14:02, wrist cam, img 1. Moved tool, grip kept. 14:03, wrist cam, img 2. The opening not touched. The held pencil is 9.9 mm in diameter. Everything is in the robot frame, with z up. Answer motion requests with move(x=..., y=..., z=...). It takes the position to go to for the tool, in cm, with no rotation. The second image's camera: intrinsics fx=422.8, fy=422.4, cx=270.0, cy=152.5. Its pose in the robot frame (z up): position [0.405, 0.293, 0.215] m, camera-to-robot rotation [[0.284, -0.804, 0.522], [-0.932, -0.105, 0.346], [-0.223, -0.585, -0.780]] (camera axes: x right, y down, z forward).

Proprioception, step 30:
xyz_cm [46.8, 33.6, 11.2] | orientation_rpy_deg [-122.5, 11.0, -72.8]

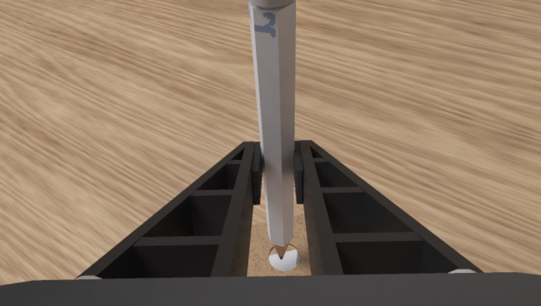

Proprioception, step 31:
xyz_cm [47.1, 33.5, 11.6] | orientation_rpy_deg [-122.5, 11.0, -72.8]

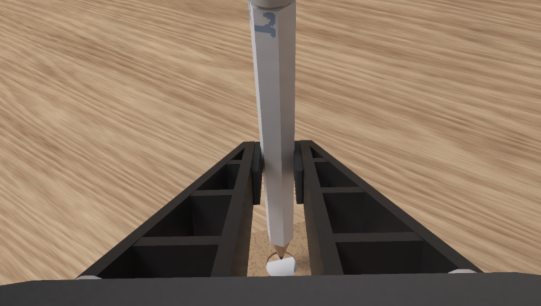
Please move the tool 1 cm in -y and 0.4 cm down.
move(x=47.1, y=32.5, z=11.2)

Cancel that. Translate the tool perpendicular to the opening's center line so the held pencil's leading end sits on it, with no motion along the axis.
move(x=47.1, y=33.5, z=11.6)
